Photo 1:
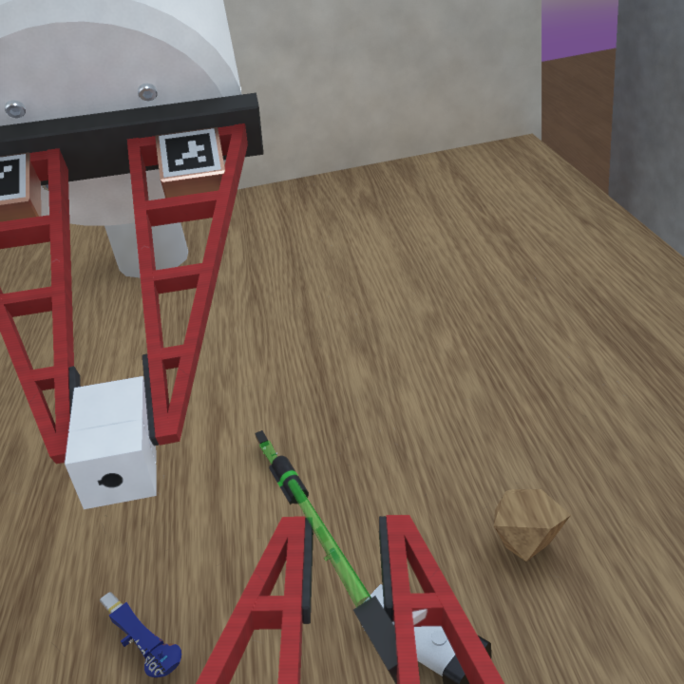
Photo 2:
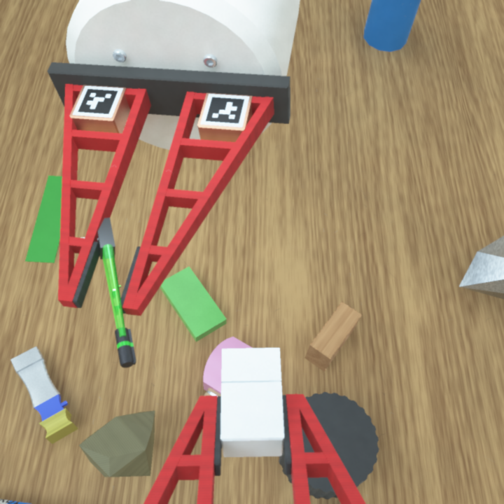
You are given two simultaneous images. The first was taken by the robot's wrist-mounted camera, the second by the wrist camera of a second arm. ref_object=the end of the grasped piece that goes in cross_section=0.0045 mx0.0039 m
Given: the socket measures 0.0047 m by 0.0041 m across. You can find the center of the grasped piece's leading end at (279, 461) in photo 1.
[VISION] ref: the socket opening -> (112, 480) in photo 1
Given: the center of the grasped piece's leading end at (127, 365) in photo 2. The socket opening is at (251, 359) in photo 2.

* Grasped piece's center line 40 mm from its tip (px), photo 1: (367, 608)
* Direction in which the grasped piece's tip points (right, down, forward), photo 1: [-0.45, -0.53, 0.72]
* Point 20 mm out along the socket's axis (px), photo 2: (249, 297)
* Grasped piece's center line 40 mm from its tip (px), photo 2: (107, 253)
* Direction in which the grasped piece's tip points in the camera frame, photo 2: [0.28, 0.77, -0.57]
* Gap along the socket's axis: 0.6 mm
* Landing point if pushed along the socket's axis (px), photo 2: (127, 366)
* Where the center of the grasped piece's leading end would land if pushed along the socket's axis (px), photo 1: (278, 459)
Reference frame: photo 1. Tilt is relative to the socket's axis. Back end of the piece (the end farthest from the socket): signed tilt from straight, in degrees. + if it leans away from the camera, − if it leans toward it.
-2°
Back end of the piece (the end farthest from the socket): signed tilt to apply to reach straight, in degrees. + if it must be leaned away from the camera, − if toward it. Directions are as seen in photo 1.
2°
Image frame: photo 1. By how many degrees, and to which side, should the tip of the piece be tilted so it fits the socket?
15° to the right
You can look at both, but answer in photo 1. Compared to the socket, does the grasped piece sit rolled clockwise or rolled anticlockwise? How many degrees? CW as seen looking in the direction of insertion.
Anticlockwise, 13 deg
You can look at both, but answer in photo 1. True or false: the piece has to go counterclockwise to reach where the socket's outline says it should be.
False.
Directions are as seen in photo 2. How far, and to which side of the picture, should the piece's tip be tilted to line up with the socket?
15° to the left
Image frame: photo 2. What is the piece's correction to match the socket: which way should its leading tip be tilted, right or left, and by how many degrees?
Left, 15 degrees
